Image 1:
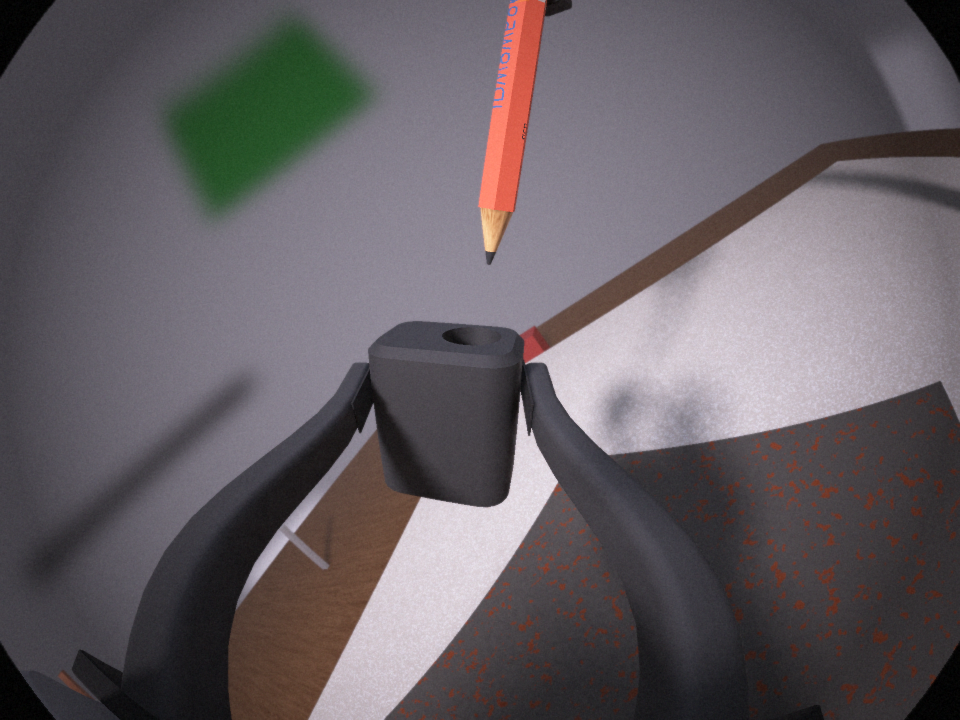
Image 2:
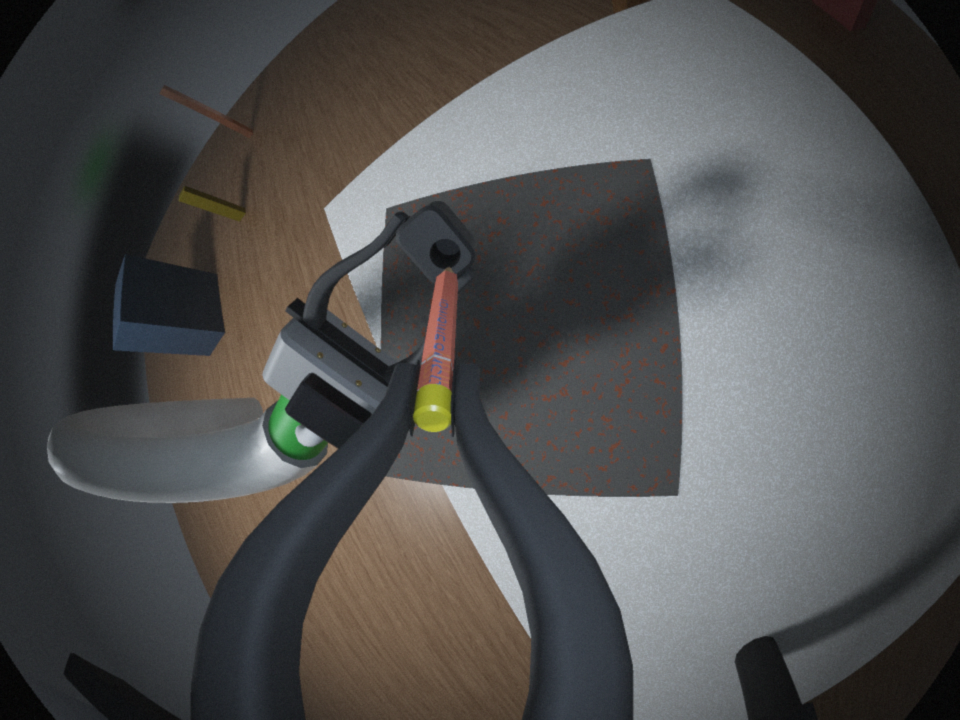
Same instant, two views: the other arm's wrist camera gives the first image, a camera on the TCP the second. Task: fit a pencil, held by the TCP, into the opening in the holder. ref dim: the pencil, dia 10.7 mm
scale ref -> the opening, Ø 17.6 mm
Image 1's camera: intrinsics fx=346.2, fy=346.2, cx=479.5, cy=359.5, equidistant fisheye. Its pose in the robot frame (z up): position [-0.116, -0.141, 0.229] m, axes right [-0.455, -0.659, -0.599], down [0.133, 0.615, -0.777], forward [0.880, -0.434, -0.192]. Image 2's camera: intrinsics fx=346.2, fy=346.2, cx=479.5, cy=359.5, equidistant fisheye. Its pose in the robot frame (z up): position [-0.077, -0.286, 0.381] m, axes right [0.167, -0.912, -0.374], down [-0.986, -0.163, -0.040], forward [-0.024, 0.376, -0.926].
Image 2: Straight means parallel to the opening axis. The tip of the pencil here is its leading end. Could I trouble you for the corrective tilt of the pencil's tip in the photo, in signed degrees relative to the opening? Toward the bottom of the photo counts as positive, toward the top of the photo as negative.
+9°
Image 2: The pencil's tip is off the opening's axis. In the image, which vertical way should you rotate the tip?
Down
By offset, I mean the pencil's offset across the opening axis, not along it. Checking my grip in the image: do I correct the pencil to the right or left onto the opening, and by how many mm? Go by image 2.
Left, 3.5 mm
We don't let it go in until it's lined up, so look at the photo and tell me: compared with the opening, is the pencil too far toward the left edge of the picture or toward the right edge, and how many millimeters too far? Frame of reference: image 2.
Toward the right edge, 3.5 mm
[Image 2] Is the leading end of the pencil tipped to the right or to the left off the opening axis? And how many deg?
0°
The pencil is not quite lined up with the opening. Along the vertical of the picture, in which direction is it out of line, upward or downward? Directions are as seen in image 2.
Downward
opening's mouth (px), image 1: (471, 335)
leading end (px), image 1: (488, 264)
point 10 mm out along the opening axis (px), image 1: (472, 302)
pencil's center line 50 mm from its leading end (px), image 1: (515, 90)
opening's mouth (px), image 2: (445, 254)
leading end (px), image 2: (449, 267)
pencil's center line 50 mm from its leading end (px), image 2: (442, 318)
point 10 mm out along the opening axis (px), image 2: (443, 257)
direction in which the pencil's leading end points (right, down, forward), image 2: [-0.03, -0.62, 0.78]
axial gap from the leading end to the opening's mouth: 21.0 mm
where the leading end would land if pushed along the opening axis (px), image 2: (451, 258)
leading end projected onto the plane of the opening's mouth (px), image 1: (486, 335)
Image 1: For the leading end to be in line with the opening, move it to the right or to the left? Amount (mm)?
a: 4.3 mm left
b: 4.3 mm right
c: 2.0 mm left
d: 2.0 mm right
a
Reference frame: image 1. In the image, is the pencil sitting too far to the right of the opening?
Yes
